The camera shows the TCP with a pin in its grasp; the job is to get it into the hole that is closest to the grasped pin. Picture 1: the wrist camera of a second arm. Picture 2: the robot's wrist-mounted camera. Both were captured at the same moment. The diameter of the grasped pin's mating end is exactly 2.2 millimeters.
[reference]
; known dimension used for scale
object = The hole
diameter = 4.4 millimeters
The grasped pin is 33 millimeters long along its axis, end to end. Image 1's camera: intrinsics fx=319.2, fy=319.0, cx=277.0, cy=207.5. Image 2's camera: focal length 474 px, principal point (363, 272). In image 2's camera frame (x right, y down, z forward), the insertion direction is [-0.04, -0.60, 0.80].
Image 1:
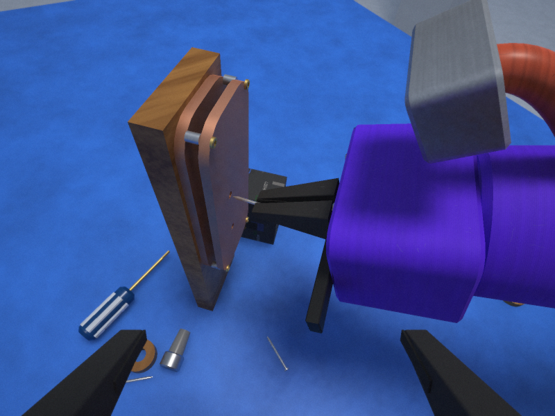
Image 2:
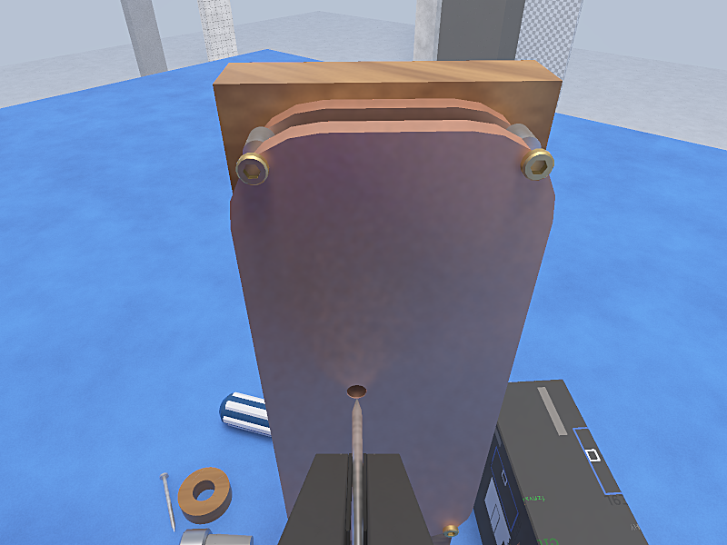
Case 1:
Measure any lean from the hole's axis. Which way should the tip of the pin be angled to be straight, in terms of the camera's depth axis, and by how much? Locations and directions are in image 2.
Away from the camera, 2°
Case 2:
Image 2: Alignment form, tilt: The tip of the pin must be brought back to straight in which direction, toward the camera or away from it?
The tip must be brought back 2° away from the camera.
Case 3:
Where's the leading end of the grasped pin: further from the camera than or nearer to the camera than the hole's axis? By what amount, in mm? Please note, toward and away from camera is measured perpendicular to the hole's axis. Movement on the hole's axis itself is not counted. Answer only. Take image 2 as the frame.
1 mm further
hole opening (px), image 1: (230, 194)
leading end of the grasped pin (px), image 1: (232, 196)
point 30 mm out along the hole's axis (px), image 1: (278, 207)
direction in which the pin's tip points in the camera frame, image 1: [-0.95, -0.29, 0.07]
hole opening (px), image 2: (356, 391)
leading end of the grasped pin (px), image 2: (356, 399)
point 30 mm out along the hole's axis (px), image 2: (360, 524)
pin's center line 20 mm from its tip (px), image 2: (357, 484)
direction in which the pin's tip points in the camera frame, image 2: [-0.02, -0.63, 0.77]
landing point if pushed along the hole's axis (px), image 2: (356, 394)
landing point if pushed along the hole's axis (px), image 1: (230, 195)
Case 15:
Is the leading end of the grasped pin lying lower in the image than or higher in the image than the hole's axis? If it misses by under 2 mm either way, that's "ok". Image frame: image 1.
ok
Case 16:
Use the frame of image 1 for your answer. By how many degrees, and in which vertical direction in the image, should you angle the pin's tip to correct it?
2° down
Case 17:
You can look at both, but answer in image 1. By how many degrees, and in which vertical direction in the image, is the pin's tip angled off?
2° up
